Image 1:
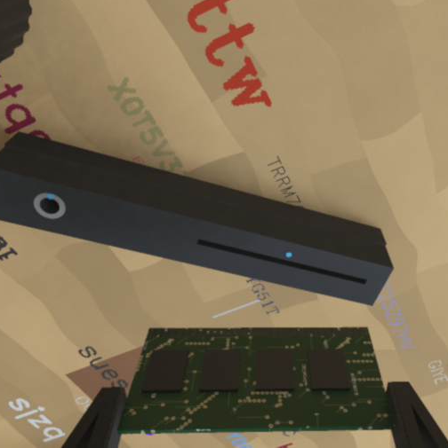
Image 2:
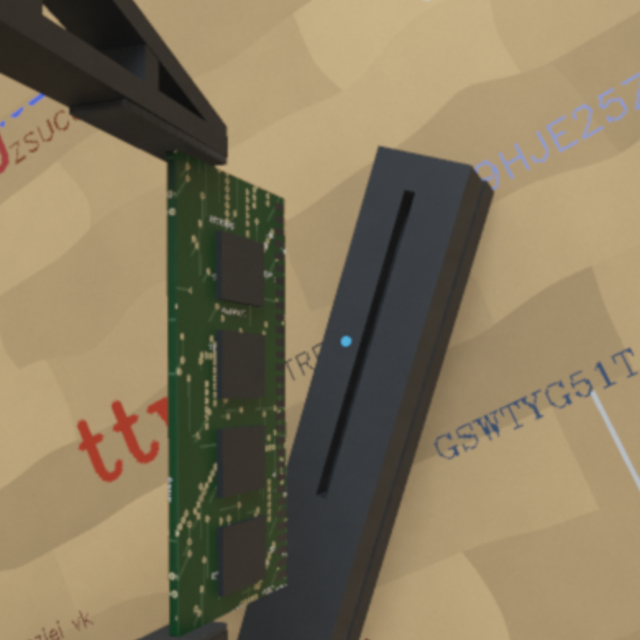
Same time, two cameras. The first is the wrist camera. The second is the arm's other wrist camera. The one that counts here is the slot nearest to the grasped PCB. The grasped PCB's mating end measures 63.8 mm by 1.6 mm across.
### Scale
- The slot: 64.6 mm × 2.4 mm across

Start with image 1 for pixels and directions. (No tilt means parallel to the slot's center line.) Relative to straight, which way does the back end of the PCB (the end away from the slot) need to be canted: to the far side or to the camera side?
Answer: Far side
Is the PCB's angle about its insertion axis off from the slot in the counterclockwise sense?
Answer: Yes.
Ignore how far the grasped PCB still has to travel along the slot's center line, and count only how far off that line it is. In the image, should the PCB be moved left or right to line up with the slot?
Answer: Right
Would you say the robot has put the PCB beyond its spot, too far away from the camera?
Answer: No
